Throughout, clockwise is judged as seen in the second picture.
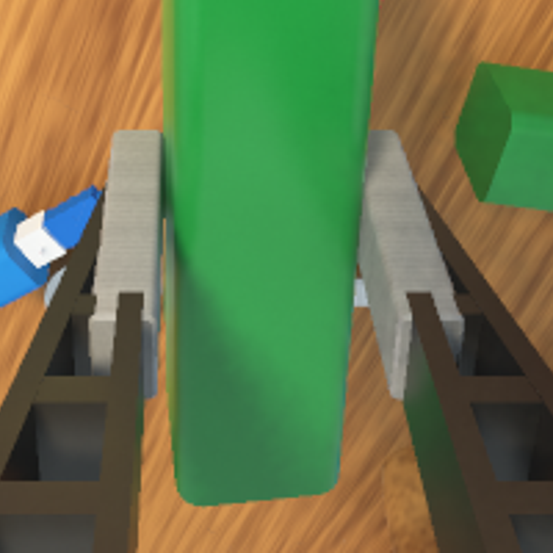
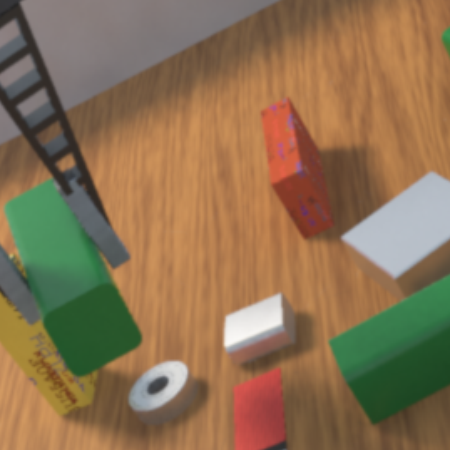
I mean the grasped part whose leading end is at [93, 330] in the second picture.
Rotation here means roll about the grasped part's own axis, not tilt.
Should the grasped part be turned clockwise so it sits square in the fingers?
no
